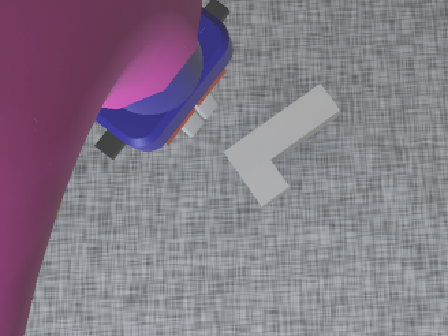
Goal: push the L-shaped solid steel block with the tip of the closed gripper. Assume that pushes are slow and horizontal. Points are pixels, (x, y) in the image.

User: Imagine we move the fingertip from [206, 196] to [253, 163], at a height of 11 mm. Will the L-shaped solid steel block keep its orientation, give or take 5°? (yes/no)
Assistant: yes
